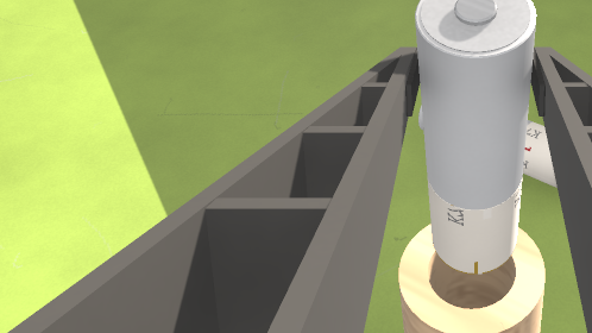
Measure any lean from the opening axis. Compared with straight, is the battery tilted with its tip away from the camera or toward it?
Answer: It's tilted with its tip away from the camera.
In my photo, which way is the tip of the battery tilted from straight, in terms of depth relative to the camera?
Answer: Away from the camera
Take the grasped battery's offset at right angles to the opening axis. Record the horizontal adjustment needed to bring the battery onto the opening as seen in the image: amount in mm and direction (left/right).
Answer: 1 mm left
